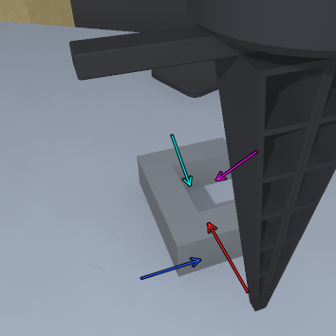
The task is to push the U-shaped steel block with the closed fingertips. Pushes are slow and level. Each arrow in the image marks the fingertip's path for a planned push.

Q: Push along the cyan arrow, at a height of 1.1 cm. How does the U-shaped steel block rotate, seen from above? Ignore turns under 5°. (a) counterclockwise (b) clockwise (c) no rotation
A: c

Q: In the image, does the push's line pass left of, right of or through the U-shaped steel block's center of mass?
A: Through it

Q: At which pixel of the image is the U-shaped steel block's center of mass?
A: (195, 199)

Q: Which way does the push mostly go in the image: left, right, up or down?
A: down

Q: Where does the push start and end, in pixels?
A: From (171, 135) to (189, 185)
